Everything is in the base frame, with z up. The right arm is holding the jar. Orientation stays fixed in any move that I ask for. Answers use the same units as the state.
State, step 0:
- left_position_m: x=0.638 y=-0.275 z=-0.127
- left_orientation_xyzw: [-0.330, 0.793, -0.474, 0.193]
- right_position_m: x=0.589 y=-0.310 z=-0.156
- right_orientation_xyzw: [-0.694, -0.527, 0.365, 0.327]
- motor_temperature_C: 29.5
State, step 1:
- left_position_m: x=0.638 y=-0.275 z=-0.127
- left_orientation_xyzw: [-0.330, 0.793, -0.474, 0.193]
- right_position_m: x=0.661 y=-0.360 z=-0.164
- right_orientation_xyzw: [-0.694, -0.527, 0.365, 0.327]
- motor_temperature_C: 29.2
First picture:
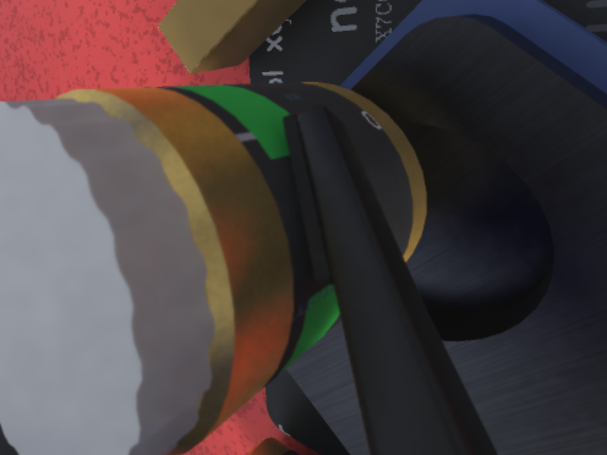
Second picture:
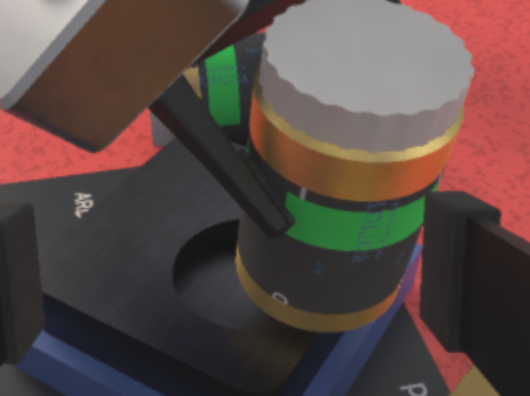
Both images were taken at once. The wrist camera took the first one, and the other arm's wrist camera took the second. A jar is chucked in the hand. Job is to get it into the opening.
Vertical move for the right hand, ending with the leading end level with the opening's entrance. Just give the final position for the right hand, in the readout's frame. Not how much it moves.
x=0.661 y=-0.360 z=-0.172
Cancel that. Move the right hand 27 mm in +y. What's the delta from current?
x=0.000 y=0.027 z=0.000
